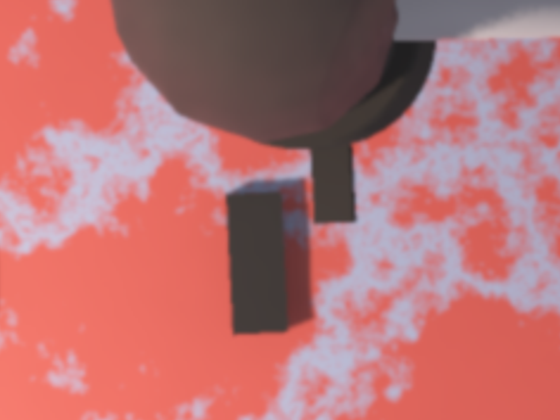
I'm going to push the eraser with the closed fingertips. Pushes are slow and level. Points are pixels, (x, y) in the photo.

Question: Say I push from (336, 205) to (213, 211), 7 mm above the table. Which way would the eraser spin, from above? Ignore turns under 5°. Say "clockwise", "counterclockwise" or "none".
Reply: counterclockwise
